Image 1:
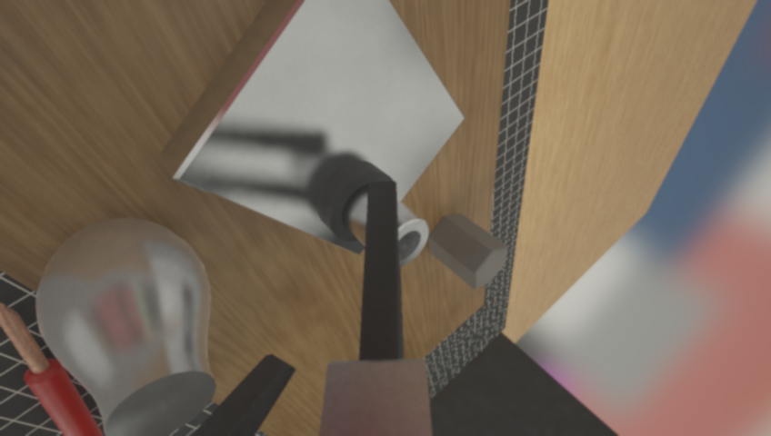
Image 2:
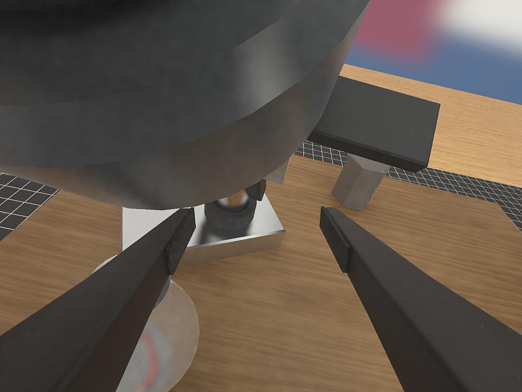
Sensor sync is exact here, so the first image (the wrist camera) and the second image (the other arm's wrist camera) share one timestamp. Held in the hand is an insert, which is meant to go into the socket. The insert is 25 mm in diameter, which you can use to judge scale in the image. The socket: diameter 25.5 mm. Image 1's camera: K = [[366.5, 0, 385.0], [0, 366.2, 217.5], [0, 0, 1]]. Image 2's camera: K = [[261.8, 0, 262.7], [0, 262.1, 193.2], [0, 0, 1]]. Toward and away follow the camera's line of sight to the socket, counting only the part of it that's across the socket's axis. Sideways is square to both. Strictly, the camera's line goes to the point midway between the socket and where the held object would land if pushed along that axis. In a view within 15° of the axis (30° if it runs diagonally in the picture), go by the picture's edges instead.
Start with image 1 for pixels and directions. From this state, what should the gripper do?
It's lined up and straight, so slide it straight in.
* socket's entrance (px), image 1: x=365, y=208
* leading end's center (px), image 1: x=365, y=208
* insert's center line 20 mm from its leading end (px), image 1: x=392, y=232
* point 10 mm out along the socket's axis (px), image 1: x=378, y=219
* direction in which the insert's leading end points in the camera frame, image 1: [-0.61, -0.52, 0.60]
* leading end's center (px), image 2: x=231, y=199
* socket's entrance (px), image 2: x=231, y=199
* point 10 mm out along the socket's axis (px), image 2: x=232, y=188
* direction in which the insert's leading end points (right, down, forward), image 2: [-0.19, 0.73, 0.65]
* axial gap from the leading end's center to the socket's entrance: 0 mm
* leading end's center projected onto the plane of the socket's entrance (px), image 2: x=231, y=199
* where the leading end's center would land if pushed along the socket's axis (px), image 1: x=365, y=208
